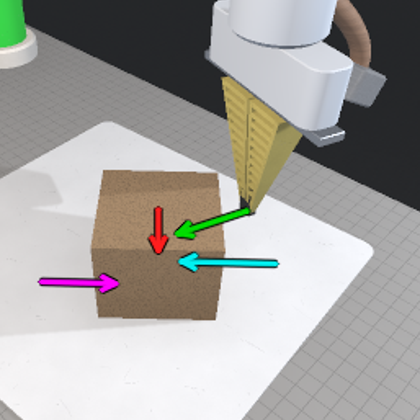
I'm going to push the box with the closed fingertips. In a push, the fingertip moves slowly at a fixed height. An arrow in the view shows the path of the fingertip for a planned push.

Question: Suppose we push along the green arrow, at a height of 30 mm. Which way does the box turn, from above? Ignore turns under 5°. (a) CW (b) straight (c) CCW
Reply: c
